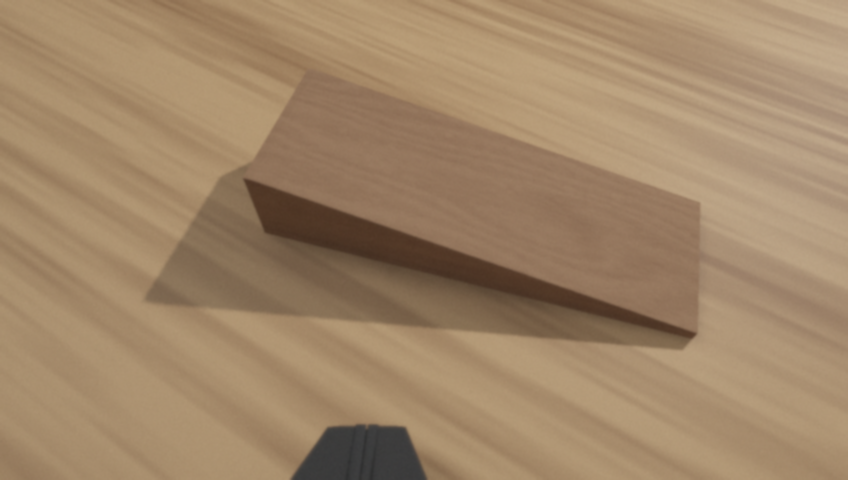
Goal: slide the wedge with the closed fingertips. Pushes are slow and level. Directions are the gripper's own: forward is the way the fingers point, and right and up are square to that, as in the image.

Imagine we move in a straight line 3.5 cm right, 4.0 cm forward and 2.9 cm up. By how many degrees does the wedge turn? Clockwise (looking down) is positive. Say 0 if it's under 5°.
-20

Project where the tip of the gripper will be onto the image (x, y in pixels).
(525, 225)

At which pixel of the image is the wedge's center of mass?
(434, 191)
